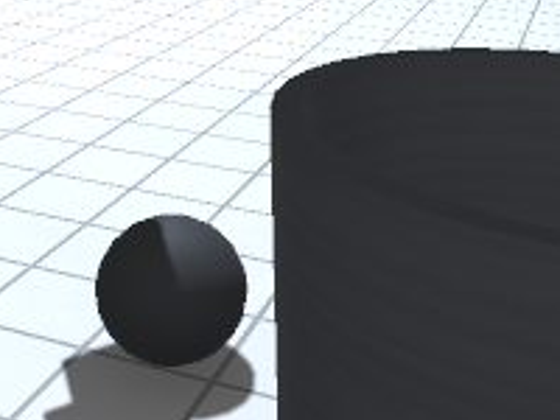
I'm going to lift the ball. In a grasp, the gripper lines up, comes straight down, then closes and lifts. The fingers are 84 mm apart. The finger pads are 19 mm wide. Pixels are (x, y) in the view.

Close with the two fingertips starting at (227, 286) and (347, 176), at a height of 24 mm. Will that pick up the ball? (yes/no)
no
